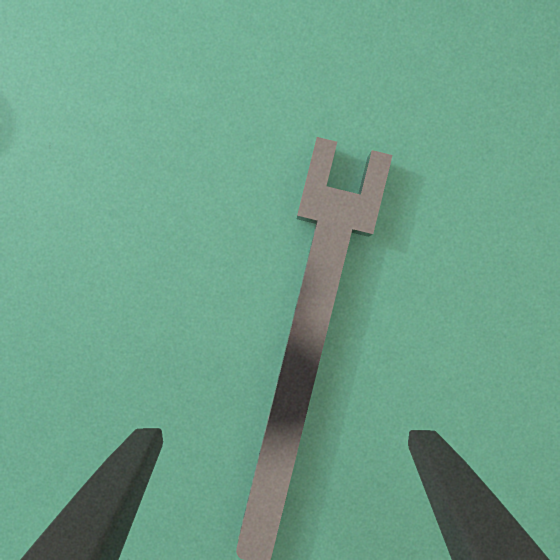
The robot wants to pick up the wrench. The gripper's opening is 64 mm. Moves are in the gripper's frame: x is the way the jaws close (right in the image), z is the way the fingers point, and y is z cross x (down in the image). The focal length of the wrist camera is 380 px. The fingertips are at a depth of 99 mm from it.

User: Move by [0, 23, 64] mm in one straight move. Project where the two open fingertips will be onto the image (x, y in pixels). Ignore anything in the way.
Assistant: [212, 374] and [357, 375]

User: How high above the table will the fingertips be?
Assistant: -18 mm

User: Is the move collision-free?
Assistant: No
